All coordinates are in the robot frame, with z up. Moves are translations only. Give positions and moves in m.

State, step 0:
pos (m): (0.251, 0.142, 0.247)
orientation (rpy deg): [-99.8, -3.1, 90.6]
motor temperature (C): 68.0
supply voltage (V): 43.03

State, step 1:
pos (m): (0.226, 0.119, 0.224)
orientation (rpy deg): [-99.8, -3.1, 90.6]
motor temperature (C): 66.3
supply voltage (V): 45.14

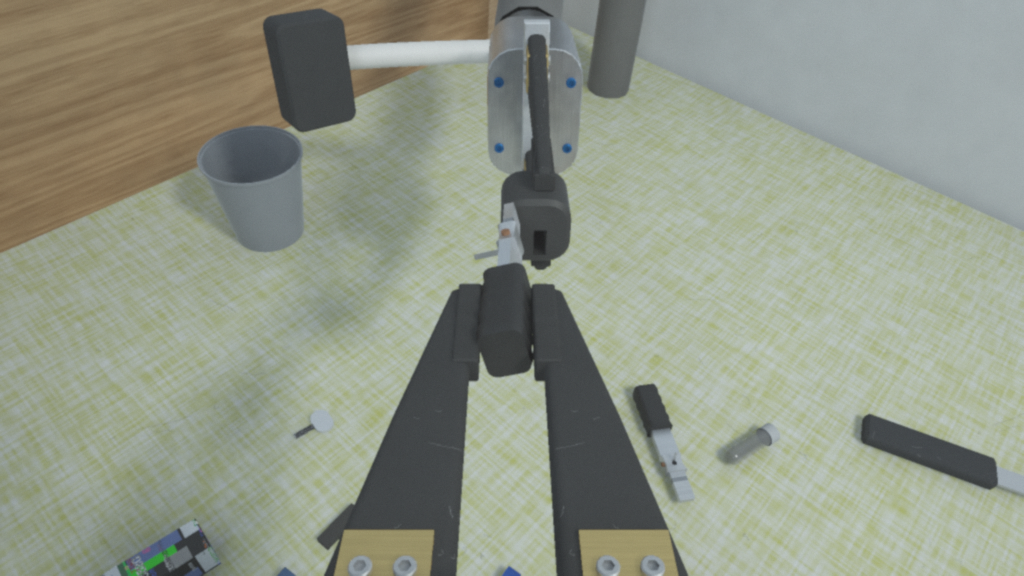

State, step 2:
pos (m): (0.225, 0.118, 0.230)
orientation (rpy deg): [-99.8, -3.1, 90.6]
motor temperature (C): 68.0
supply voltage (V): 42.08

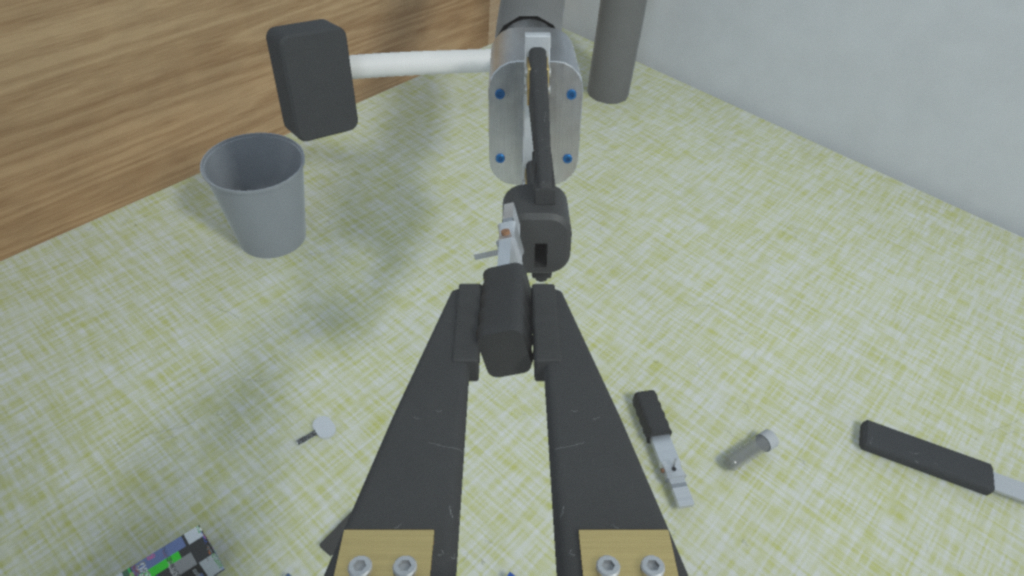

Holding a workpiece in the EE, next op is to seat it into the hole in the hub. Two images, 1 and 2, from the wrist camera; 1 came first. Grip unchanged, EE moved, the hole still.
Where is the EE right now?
(0.225, 0.118, 0.230)
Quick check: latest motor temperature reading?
68.0 C
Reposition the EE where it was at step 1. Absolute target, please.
(0.226, 0.119, 0.224)
